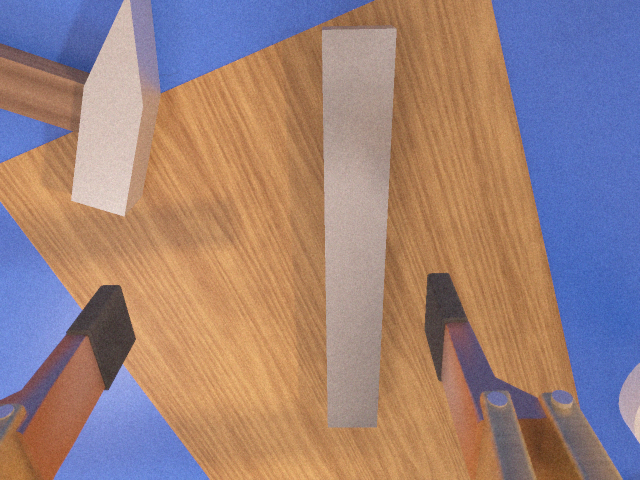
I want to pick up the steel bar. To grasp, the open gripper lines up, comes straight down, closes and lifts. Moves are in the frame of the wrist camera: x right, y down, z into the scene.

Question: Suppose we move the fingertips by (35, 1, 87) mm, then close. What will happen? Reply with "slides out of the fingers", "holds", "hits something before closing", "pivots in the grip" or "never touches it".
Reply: holds

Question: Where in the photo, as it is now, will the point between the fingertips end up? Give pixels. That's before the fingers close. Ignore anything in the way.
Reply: (354, 287)

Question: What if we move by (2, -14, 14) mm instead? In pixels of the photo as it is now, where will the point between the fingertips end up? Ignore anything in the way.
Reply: (284, 266)

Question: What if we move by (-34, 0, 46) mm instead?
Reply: (210, 294)

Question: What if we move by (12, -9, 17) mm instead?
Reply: (308, 278)

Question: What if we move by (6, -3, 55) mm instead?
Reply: (298, 286)

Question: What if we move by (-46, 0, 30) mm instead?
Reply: (173, 298)

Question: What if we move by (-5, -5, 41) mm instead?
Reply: (271, 284)

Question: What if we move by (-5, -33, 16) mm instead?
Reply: (266, 217)

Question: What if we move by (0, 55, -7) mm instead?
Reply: (273, 468)
